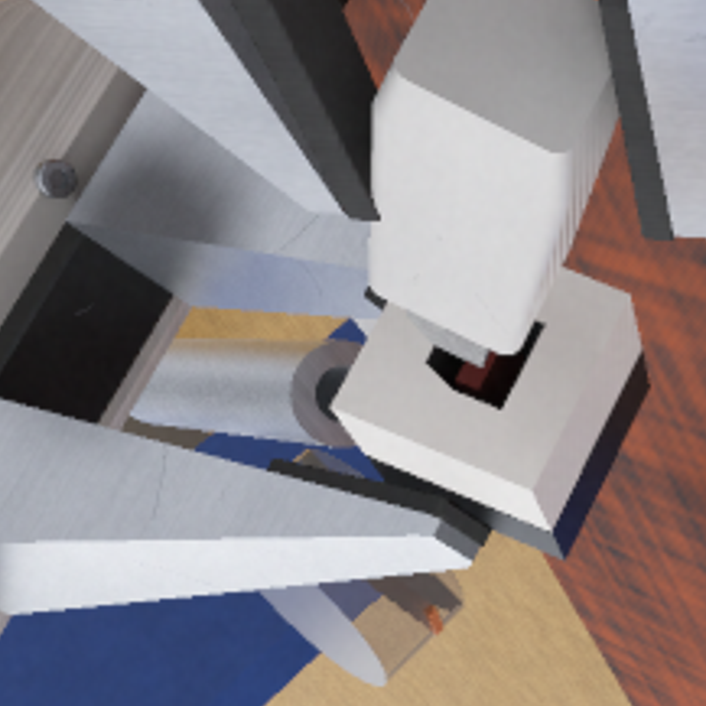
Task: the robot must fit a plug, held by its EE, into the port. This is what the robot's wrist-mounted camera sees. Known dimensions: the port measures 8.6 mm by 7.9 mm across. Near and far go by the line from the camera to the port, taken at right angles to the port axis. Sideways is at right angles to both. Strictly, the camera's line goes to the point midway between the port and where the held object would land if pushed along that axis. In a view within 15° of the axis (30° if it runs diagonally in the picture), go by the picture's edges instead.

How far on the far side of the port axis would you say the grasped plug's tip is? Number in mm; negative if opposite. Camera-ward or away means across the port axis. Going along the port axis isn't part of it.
+1
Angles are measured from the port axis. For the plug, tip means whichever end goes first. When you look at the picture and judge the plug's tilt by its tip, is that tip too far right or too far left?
The tip is too far left.
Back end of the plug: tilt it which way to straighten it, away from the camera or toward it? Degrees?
Away from the camera, 11°
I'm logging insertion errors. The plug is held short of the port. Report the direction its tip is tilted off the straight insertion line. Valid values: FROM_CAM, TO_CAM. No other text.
FROM_CAM
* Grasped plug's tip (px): [462, 307]
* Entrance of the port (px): [482, 349]
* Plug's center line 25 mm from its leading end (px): [482, 210]
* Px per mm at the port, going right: 11.8
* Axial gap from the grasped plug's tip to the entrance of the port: 6 mm
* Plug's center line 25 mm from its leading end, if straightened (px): [399, 169]
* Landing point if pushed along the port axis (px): [475, 336]
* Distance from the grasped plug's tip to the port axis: 1 mm
